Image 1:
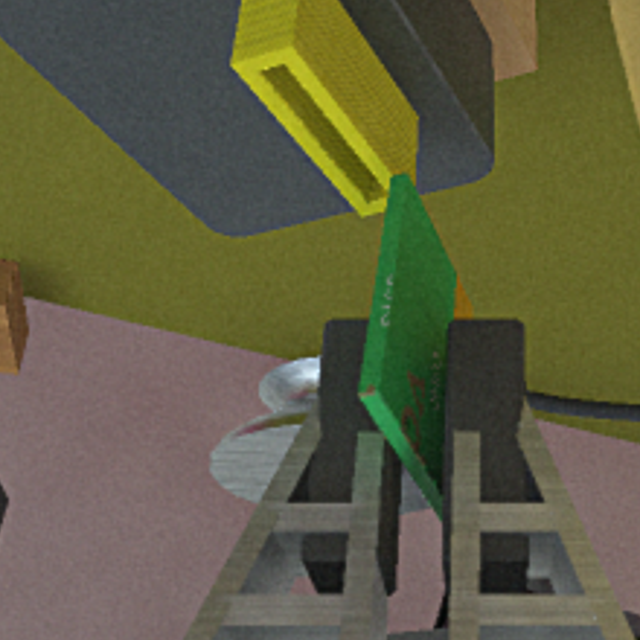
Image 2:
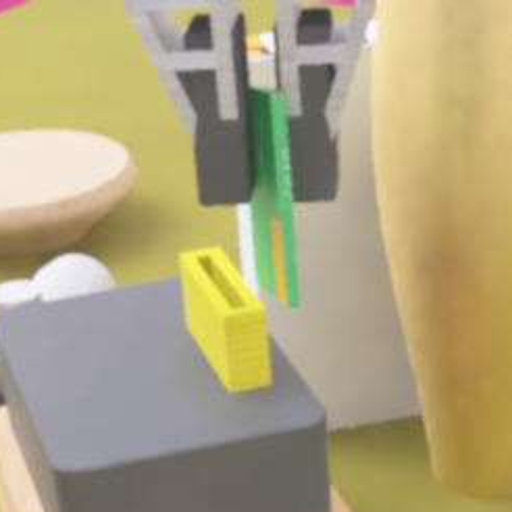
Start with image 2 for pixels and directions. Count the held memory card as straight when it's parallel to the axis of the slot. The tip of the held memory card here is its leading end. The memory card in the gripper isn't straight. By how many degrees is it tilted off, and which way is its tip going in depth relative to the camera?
13°, tip toward the camera
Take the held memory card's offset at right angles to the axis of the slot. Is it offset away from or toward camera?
Toward
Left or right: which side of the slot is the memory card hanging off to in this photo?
right
